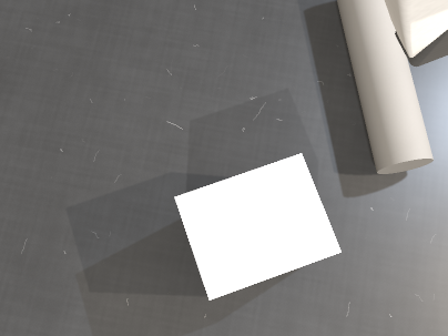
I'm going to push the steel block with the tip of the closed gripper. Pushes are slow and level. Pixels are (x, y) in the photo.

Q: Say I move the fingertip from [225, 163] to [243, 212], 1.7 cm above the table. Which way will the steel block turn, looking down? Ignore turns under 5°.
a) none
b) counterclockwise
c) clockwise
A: a
